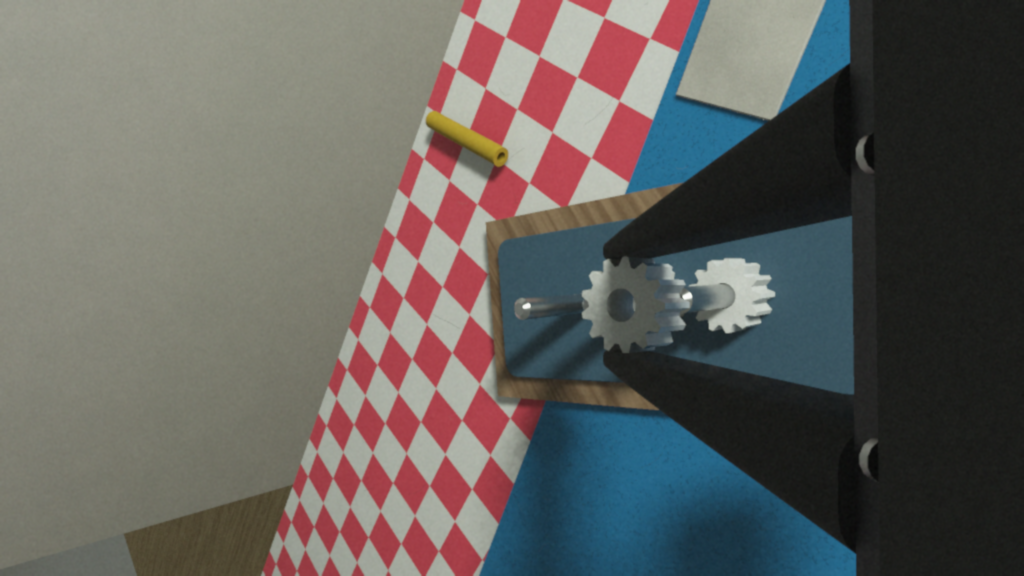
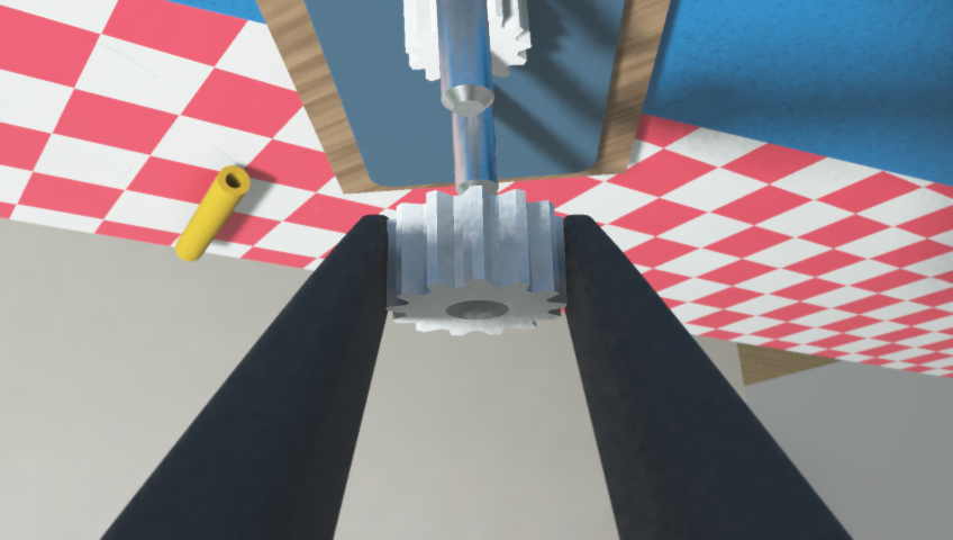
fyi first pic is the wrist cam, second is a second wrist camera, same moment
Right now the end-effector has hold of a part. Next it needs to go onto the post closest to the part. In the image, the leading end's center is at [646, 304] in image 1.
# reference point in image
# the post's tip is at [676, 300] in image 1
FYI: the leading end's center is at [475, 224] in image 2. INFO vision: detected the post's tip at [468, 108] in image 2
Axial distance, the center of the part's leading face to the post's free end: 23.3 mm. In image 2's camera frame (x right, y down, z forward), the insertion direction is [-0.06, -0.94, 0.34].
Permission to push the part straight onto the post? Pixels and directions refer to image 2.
No. Move the part 0.18 cm farther from the camera. Then slide it straight on.
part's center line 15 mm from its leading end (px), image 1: [620, 305]
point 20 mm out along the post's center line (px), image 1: [647, 304]
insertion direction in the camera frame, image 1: [0.69, -0.04, 0.73]
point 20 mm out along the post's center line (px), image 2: [474, 210]
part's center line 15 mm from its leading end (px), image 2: [477, 309]
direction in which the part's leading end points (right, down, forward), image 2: [-0.03, -0.94, 0.35]
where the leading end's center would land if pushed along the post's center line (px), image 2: [467, 103]
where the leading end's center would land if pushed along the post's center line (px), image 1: [681, 300]
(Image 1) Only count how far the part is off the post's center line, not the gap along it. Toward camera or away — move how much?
1.8 mm away from the camera.
